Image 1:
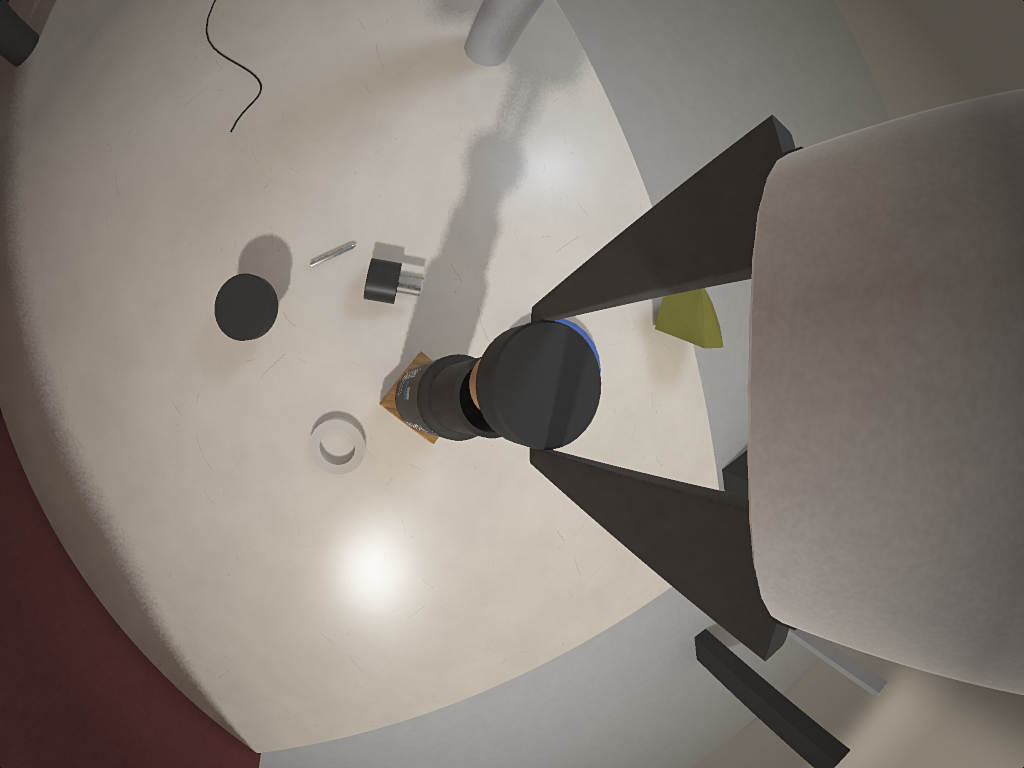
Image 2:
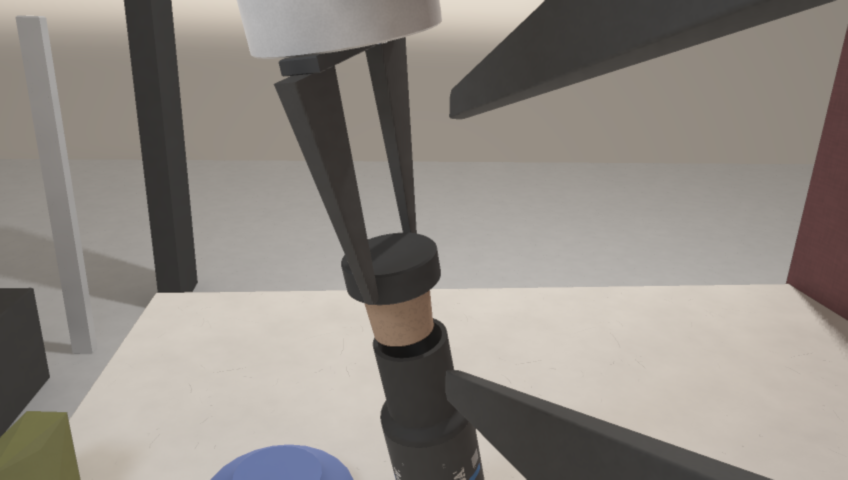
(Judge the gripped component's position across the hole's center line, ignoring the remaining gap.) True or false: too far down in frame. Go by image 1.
False

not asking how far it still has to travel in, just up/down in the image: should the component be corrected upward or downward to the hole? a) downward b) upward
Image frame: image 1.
a

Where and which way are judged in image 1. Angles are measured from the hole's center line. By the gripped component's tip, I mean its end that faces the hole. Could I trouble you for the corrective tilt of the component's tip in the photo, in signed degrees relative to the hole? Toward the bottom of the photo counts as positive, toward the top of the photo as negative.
+2°

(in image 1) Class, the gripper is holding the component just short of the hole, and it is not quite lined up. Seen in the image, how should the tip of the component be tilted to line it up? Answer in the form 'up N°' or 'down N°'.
down 2°

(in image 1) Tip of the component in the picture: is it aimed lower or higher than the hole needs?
higher
